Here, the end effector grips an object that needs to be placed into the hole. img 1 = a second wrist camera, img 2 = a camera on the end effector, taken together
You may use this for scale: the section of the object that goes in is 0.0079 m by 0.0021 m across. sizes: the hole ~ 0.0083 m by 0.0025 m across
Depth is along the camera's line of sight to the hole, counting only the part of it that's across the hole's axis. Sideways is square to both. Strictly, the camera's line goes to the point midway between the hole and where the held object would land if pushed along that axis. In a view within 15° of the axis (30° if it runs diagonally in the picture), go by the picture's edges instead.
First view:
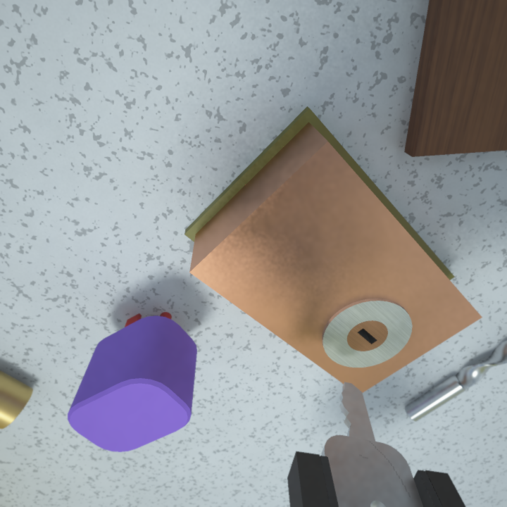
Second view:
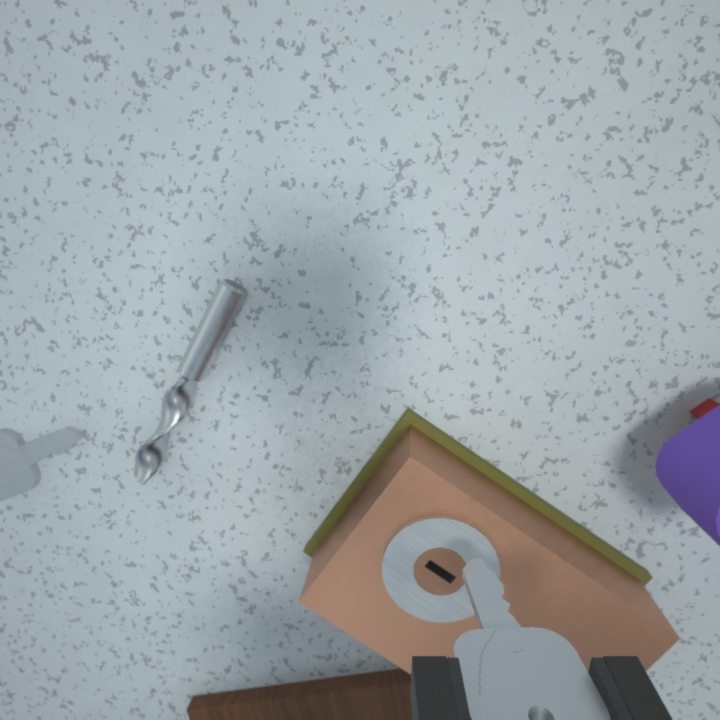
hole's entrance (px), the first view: [367, 336]
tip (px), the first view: [347, 385]
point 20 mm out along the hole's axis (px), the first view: [390, 385]
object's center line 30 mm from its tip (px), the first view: [368, 477]
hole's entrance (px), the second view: [440, 571]
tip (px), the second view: [476, 563]
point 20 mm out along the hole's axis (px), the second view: [445, 628]
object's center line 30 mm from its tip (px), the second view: [521, 678]
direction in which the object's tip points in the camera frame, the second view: [-0.05, -0.29, 0.96]
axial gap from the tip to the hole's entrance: 11.7 mm
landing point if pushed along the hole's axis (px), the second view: [470, 534]
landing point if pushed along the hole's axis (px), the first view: [337, 357]
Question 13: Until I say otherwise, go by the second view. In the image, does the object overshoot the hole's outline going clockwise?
No.
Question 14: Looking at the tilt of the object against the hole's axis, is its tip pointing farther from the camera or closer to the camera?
closer
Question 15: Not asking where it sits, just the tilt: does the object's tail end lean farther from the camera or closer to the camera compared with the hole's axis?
farther
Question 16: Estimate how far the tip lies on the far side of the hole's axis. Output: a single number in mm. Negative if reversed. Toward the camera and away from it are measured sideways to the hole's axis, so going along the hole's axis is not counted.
-9.6
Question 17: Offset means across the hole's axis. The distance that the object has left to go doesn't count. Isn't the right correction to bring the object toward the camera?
No
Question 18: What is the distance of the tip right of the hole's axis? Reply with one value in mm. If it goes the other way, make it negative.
8.9
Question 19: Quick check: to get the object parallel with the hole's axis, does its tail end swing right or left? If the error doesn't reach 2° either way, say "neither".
left
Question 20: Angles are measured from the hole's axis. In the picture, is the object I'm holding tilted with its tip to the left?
Yes
